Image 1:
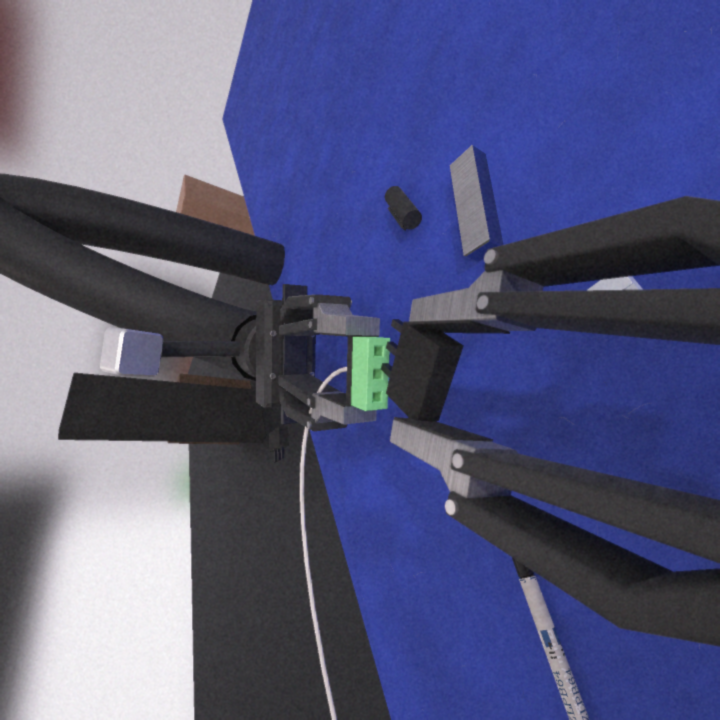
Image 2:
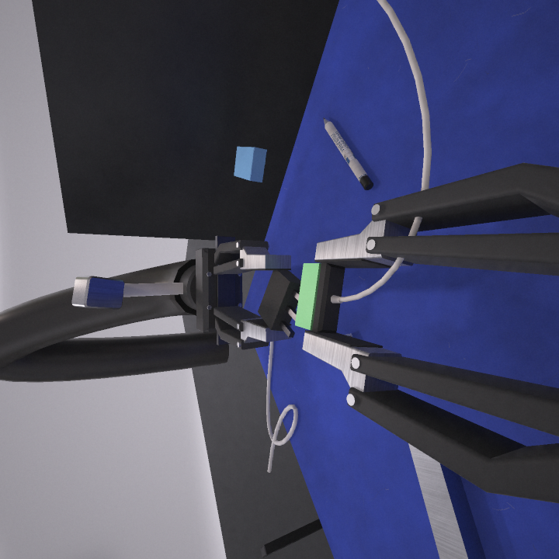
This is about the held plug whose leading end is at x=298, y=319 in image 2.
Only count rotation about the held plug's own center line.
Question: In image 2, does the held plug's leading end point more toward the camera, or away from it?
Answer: toward

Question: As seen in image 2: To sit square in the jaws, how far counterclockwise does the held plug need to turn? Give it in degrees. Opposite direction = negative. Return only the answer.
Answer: 12

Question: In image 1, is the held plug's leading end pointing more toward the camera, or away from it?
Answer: away

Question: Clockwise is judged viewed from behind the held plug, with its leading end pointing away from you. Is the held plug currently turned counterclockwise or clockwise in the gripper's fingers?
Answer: counterclockwise
